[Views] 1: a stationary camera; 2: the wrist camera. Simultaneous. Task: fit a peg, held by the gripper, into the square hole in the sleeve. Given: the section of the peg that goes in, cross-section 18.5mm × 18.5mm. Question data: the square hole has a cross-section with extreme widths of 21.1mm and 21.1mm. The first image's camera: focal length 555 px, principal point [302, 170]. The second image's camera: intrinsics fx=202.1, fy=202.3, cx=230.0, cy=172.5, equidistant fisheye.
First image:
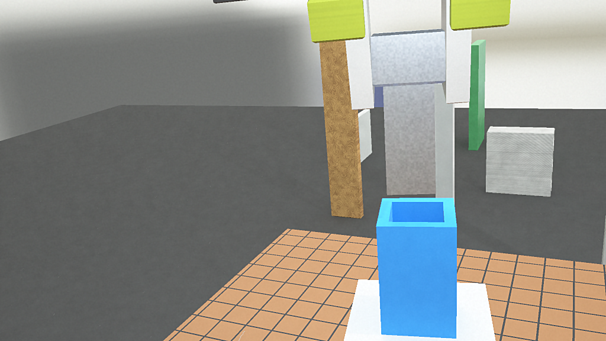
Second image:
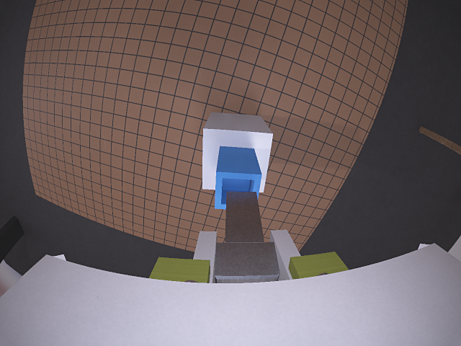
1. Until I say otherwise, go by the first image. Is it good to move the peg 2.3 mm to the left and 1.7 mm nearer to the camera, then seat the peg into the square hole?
No. That move goes the wrong way. Tilt the peg's back end 4 deg nearer to the camera, pivoting on its tip. Roll it 4 deg clockwise, as seen from its back end. Shift the peg 2.3 mm to the right and 1.7 mm nearer to the camera. Then slide it straight in.

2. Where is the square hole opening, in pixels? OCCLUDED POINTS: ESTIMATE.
[416, 211]

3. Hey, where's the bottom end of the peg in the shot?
[410, 187]

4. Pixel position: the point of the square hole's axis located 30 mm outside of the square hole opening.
[415, 139]

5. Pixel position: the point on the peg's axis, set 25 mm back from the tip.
[408, 126]

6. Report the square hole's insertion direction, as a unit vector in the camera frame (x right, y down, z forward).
[0.08, 0.95, 0.30]

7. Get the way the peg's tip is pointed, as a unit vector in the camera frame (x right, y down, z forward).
[0.07, 0.97, 0.24]

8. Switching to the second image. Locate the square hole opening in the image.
[237, 192]

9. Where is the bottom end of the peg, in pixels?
[240, 203]

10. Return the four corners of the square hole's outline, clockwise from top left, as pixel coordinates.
[222, 178], [254, 180], [250, 205], [221, 204]

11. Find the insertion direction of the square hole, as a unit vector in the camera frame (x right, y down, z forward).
[0.00, -0.46, 0.89]

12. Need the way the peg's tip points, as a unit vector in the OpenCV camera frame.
[0.00, -0.53, 0.85]

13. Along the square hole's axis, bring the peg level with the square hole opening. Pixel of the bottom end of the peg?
[240, 194]

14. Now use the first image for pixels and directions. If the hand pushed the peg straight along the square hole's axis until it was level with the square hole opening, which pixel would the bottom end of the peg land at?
[411, 209]
